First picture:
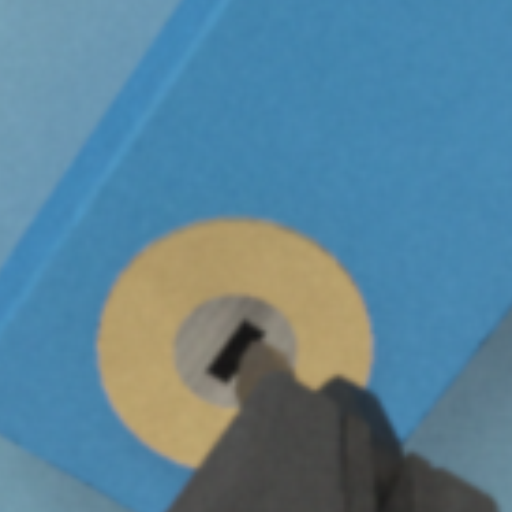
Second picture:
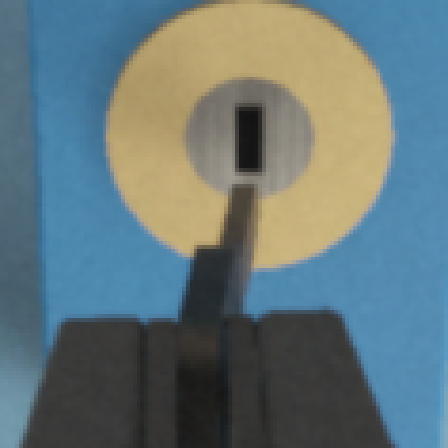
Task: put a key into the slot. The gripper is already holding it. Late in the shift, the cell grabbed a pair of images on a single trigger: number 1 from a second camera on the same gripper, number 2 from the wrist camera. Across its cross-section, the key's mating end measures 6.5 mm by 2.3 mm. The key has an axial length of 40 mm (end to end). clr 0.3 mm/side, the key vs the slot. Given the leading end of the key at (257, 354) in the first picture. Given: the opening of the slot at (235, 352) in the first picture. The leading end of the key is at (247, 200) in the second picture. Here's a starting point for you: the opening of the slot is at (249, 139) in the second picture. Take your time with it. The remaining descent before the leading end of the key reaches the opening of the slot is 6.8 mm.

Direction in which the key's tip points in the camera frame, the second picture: [0.11, -0.55, 0.83]
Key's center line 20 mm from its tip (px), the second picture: (225, 310)

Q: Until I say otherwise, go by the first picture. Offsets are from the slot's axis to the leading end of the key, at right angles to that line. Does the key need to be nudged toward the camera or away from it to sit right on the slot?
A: Away from it

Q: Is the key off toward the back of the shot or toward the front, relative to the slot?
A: Toward the front

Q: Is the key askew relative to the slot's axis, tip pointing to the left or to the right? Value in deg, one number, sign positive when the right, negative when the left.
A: -7
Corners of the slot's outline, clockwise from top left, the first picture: (243, 317), (267, 332), (227, 385), (204, 371)
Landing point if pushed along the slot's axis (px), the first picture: (255, 327)
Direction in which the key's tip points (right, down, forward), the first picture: [-0.18, -0.46, 0.87]
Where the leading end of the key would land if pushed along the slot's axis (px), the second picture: (248, 171)
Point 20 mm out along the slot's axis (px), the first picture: (240, 439)
